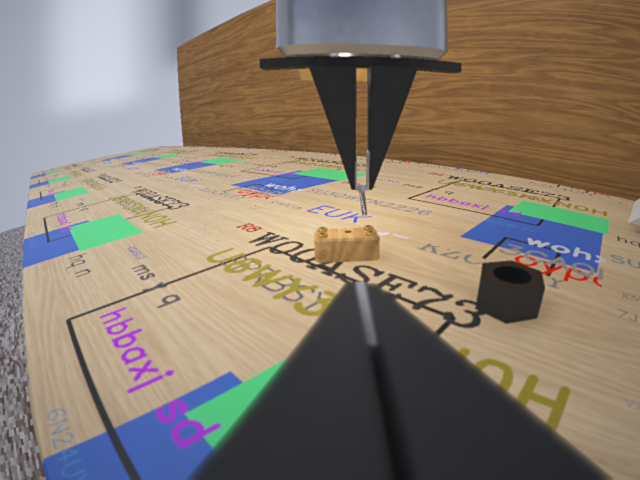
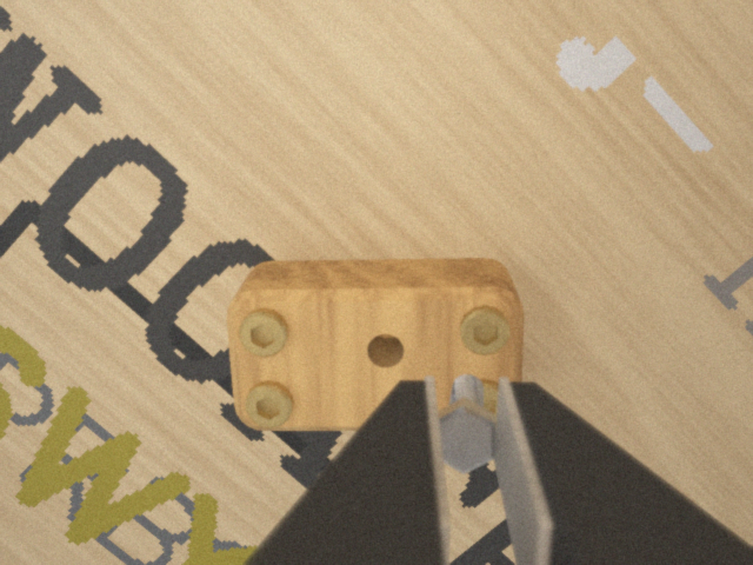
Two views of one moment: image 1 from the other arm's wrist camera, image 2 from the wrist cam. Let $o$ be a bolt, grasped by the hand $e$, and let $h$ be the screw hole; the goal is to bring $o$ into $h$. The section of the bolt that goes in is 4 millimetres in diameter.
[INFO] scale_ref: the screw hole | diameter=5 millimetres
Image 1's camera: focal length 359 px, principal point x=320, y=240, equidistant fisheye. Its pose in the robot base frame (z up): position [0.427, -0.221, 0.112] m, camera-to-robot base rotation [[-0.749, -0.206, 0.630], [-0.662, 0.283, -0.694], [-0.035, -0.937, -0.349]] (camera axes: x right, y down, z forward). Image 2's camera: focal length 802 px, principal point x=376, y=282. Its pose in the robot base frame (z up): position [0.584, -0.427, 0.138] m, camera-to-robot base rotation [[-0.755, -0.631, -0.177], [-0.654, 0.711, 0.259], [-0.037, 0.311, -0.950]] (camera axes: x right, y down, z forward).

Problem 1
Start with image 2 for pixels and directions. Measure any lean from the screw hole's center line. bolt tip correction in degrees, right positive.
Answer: -5

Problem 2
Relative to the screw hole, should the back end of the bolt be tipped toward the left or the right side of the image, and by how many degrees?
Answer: Toward the right side, 5 degrees
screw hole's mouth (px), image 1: x=348, y=231
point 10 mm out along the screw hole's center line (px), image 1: x=348, y=216
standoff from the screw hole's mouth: 10.7 mm
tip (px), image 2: x=467, y=389
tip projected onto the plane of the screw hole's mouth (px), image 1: x=364, y=231
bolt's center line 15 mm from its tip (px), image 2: x=464, y=428
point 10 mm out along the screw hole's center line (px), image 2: x=383, y=382
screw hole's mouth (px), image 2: x=385, y=351
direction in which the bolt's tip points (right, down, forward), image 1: [0.13, 0.97, 0.18]
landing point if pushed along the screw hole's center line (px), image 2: x=462, y=354

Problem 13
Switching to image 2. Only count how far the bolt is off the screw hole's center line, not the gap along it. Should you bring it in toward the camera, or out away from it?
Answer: In toward the camera

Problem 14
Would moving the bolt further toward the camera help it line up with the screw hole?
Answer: Yes

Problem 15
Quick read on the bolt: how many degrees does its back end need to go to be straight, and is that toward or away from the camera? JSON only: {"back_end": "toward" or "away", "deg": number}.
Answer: {"back_end": "away", "deg": 10}

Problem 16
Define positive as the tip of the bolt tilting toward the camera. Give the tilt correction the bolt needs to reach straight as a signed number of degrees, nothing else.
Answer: 10
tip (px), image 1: x=364, y=215
